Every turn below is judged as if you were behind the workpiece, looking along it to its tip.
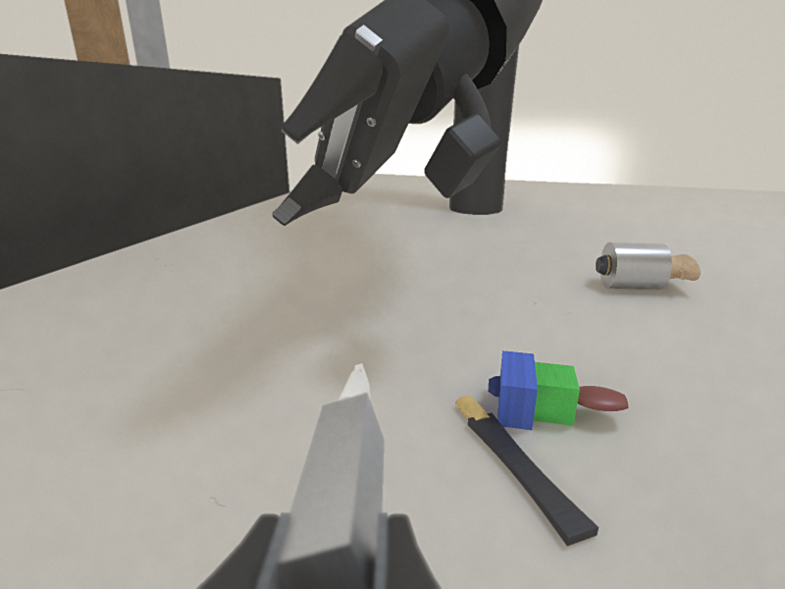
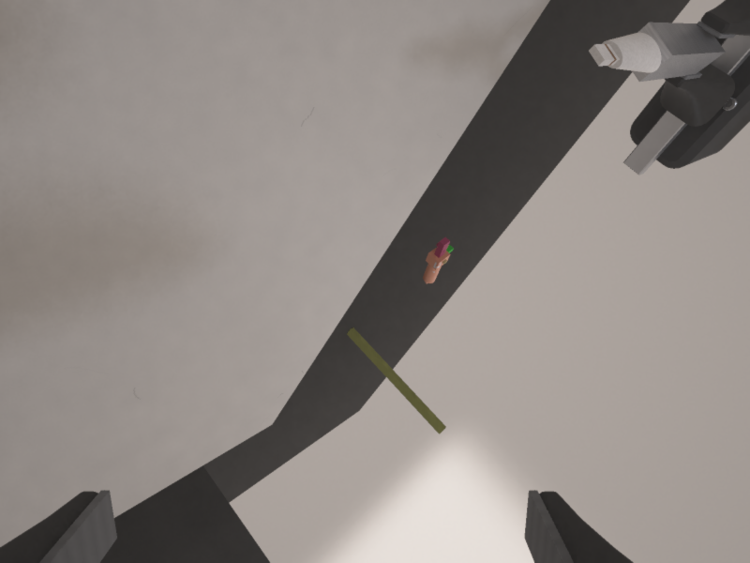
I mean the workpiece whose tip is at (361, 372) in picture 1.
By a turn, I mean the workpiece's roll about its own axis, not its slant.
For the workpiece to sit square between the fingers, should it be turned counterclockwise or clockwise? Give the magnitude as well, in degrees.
Clockwise, 17.6°
